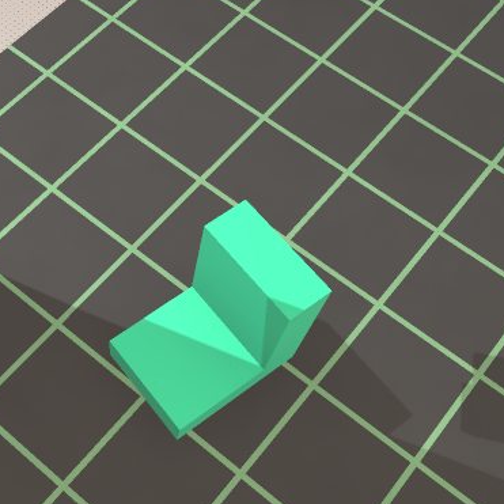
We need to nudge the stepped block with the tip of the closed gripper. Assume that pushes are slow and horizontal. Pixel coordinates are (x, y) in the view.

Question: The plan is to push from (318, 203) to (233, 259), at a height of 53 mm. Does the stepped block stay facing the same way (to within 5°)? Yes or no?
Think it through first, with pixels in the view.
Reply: In the view, it goes mostly left.
The center of mass is at (228, 319). Projected to the push's height, it's at (237, 292).
The push's line passes above the center of mass.
Pushing left, above the center of mass, turns it counterclockwise.
Answer: No
